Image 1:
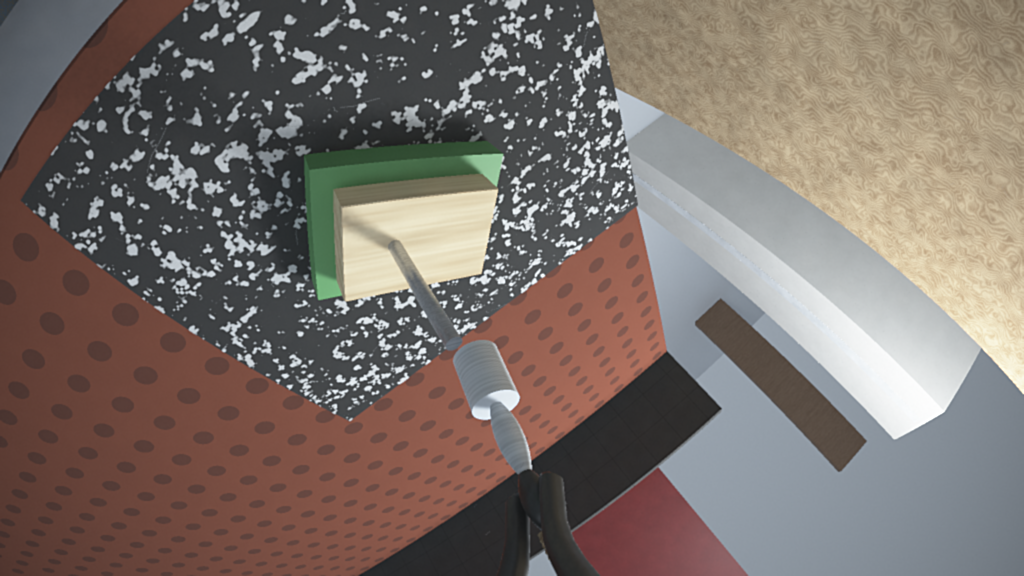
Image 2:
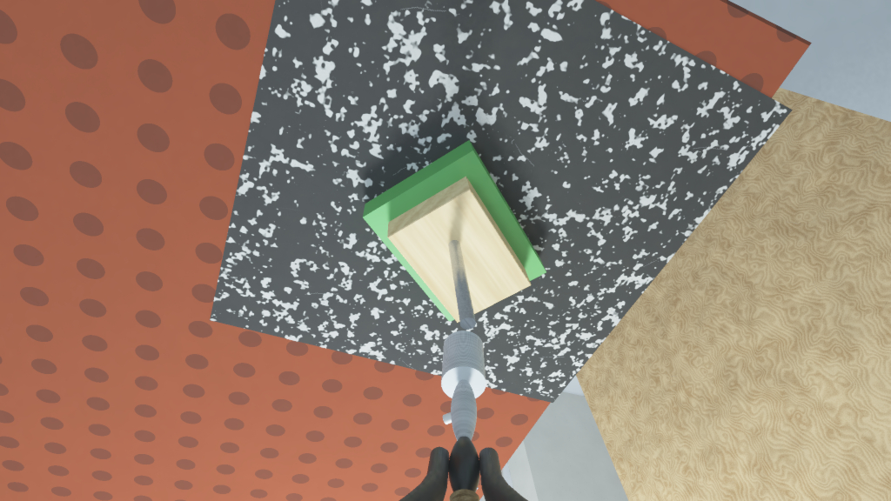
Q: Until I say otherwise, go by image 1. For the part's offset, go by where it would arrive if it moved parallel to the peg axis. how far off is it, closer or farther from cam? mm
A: farther, 11 mm
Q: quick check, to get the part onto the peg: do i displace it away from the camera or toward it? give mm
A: toward the camera, 11 mm
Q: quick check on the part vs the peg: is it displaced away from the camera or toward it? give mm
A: away from the camera, 11 mm
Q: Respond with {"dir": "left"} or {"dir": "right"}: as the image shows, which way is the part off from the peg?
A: {"dir": "right"}
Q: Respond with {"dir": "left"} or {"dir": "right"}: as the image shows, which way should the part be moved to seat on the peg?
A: {"dir": "left"}
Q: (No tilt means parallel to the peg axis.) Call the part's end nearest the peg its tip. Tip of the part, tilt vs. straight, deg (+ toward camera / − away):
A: -3°
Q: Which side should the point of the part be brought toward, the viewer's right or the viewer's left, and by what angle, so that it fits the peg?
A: The viewer's left, 9°
